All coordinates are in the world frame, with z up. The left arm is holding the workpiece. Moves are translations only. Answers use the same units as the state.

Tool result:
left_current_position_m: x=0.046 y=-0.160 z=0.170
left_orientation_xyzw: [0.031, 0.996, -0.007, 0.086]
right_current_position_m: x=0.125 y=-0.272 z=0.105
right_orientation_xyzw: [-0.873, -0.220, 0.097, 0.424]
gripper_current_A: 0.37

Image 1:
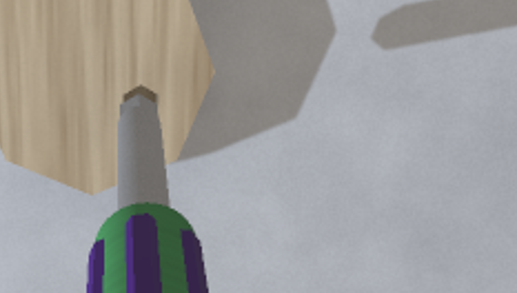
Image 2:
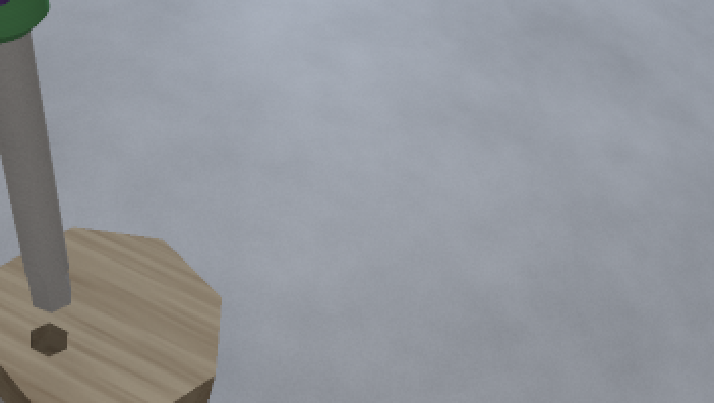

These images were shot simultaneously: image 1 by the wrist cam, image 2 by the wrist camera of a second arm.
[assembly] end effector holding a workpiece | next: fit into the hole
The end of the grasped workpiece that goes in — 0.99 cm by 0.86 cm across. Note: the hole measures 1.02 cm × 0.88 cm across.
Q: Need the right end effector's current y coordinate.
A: -0.272
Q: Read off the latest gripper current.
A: 0.37 A
